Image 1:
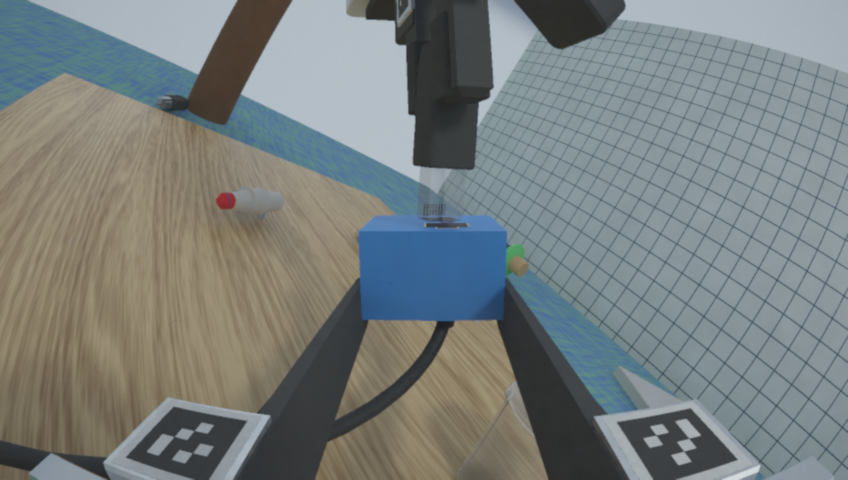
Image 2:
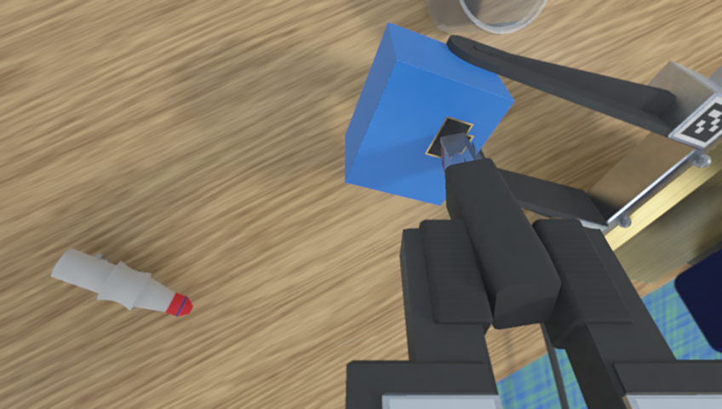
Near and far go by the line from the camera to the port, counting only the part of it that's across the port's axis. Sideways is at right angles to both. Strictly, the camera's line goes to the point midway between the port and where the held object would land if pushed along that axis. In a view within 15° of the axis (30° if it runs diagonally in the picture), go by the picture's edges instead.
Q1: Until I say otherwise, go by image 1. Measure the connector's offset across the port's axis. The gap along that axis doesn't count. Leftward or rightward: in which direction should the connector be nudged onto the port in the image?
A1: Rightward
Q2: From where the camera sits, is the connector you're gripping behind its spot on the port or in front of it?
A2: In front
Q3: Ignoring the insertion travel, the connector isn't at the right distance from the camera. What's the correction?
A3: Move it farther from the camera.
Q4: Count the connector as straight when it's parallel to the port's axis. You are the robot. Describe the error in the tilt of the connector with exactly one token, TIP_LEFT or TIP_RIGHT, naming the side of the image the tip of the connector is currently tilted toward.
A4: TIP_LEFT
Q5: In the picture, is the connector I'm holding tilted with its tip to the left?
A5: Yes
